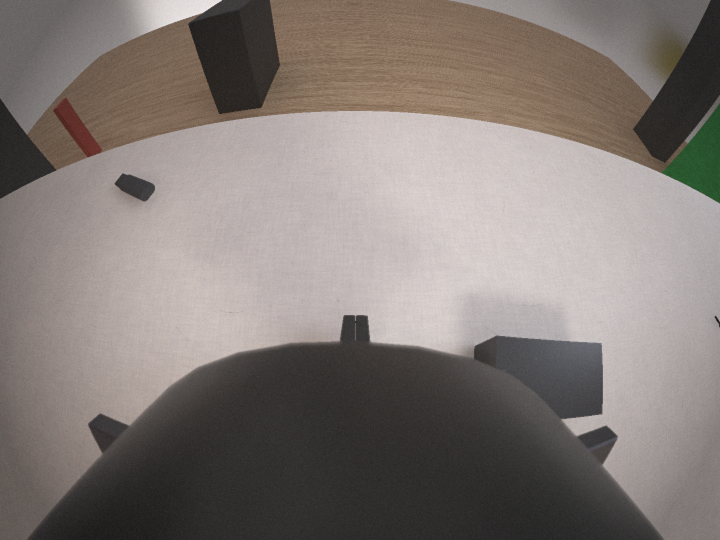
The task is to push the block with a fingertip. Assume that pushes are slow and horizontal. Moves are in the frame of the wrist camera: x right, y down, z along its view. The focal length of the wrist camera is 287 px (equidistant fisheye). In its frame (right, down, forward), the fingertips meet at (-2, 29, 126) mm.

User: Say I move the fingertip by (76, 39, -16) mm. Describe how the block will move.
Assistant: It slides, and turns counterclockwise by about 20° (seen from above).

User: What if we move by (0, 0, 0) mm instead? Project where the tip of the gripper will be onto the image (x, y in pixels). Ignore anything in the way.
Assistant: (355, 334)
